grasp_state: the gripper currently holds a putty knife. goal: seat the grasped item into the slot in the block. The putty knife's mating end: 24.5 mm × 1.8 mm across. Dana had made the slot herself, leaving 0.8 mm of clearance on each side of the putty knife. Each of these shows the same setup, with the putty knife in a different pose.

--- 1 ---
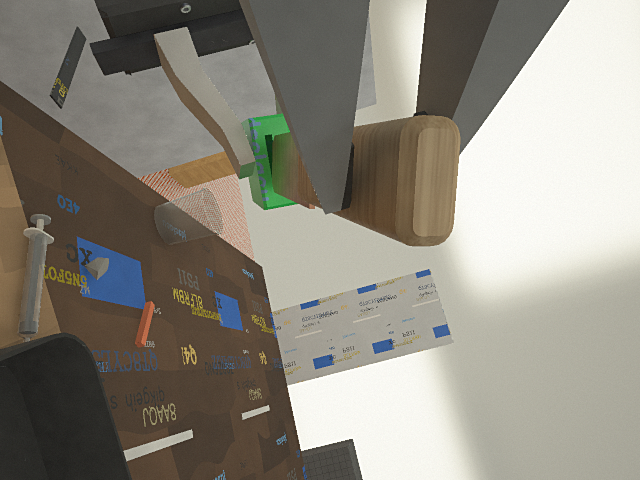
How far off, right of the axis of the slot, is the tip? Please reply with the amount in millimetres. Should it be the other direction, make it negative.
0.0
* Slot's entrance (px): (273, 163)

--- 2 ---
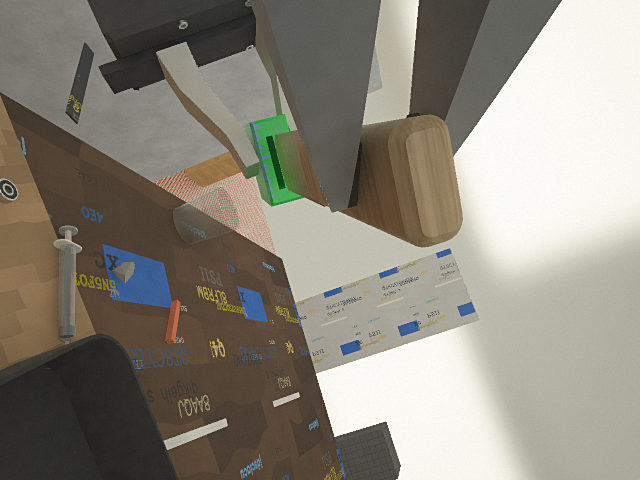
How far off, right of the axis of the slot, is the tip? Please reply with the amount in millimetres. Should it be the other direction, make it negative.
0.0
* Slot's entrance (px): (275, 162)

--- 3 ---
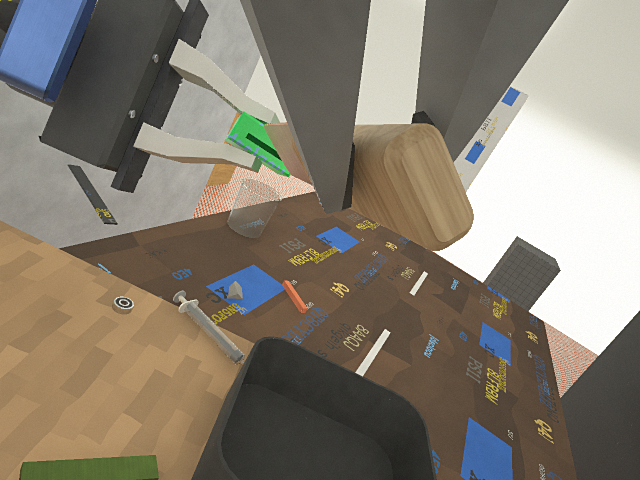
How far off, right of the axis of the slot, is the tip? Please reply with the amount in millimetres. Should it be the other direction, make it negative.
-3.0
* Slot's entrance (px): (266, 147)

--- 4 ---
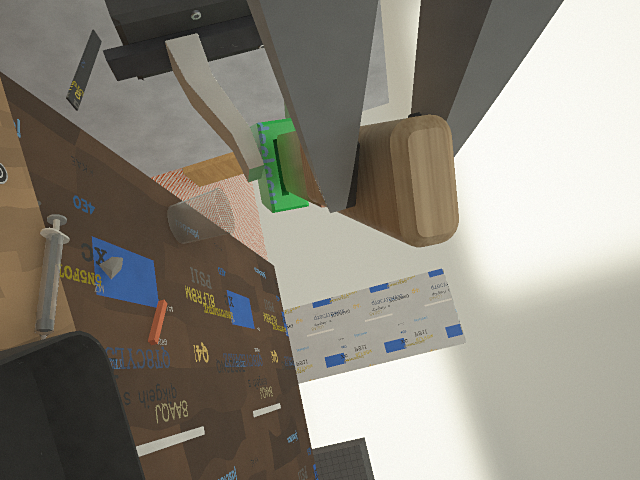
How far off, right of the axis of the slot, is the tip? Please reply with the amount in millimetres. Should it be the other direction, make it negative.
-0.2
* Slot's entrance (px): (281, 167)

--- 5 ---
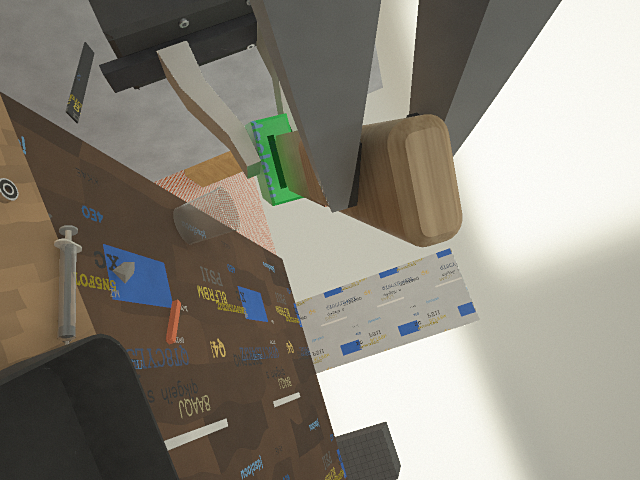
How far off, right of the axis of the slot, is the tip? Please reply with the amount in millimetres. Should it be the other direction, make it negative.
0.0
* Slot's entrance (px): (277, 162)

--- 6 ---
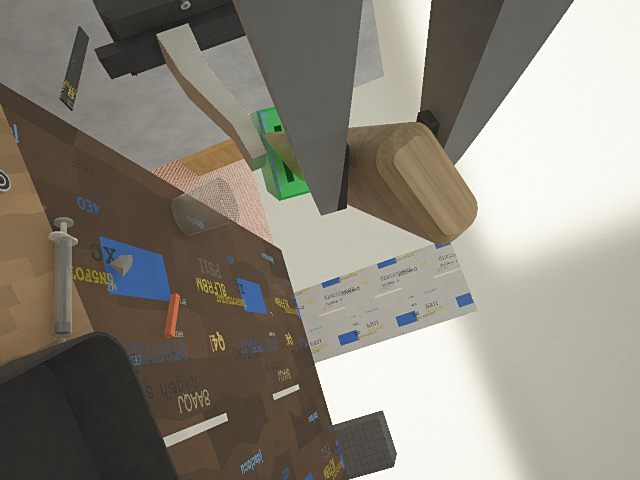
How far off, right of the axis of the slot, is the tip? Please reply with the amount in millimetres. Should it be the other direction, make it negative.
-1.9
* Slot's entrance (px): (284, 154)

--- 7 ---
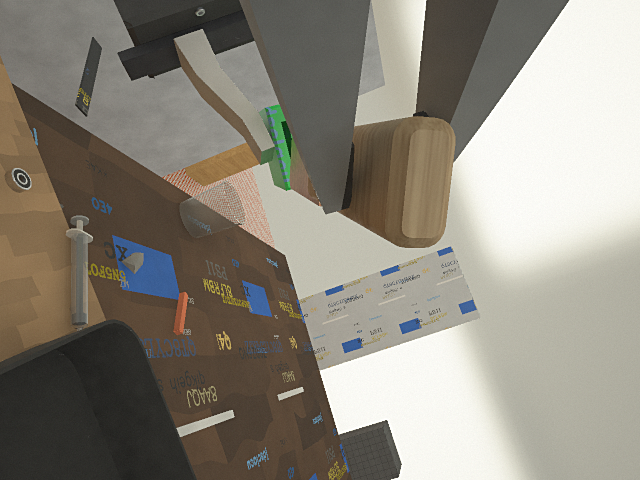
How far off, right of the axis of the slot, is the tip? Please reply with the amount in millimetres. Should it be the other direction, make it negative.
-3.1
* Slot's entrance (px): (290, 147)

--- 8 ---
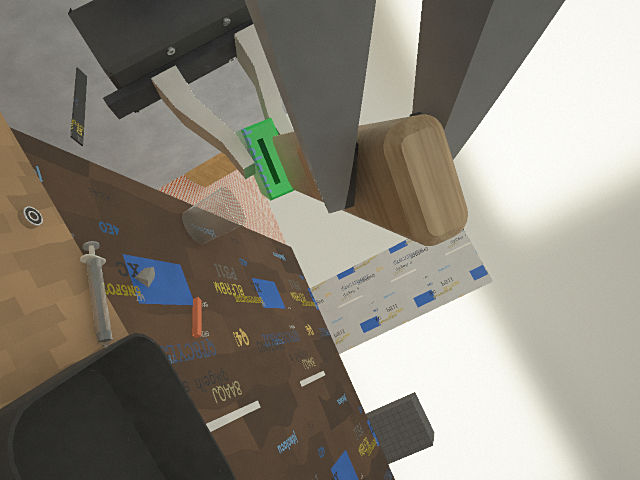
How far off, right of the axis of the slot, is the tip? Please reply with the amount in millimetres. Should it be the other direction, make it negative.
-0.2
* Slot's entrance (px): (269, 161)
